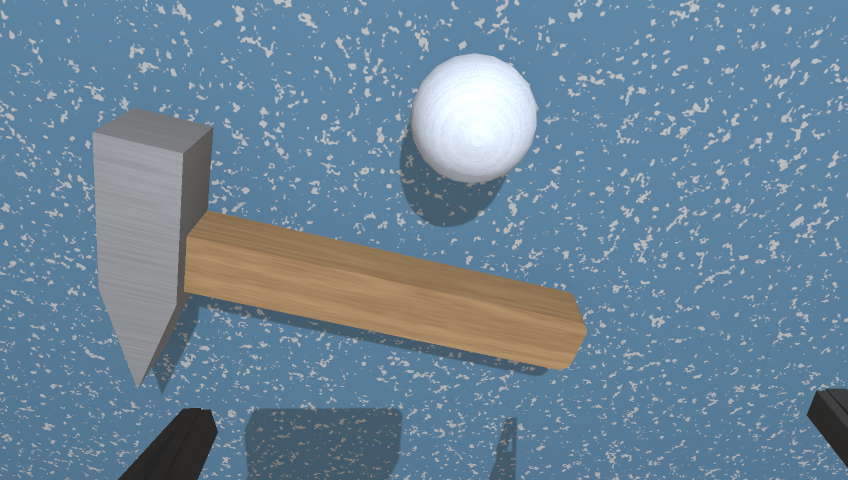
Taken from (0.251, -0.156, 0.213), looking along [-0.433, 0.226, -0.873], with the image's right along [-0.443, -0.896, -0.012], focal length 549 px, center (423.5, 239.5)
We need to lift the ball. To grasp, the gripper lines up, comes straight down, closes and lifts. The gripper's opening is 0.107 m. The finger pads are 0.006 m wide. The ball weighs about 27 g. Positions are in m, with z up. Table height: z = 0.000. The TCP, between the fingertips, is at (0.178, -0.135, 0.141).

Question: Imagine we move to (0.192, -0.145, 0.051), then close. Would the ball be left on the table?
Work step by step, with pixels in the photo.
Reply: Open fingertips: (309, 156) and (656, 140)
Their height above the table: 0.051 m
Way in: clear.
Between the pads: nothing. They close 0.006 m short of it.
Answer: Yes
